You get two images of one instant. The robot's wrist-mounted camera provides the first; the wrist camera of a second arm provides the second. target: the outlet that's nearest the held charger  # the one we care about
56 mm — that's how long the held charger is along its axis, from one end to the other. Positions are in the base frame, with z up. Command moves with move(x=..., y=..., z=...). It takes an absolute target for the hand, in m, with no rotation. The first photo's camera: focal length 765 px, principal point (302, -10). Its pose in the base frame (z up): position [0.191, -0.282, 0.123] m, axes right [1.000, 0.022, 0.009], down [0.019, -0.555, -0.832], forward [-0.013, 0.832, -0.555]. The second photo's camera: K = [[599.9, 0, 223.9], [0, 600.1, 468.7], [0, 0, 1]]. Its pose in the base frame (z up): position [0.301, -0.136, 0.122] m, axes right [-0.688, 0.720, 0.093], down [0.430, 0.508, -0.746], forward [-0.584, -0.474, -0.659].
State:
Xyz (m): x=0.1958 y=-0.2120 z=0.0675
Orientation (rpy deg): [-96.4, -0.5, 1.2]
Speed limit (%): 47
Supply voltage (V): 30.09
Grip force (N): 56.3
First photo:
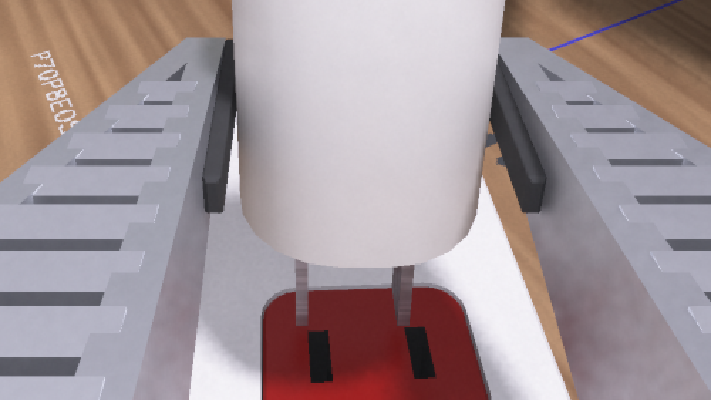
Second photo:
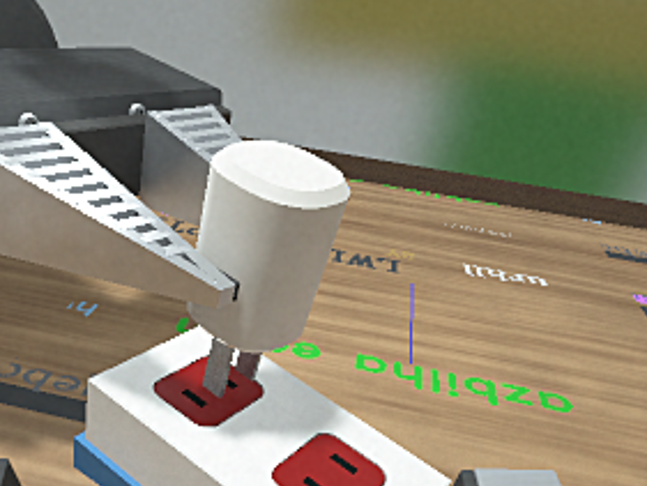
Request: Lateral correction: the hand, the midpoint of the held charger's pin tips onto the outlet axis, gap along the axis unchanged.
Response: move(x=0.1982, y=-0.2158, z=0.0680)
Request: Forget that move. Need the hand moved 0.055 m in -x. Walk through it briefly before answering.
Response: Now at x=0.1958 y=-0.2120 z=0.0675
Move by x=-0.0550 y=0.0000 z=0.0000
x: 0.1958 - 0.0550 = 0.1408
y: -0.2120 + 0.0000 = -0.2120
z: 0.0675 + 0.0000 = 0.0675
=> move(x=0.1408, y=-0.2120, z=0.0675)
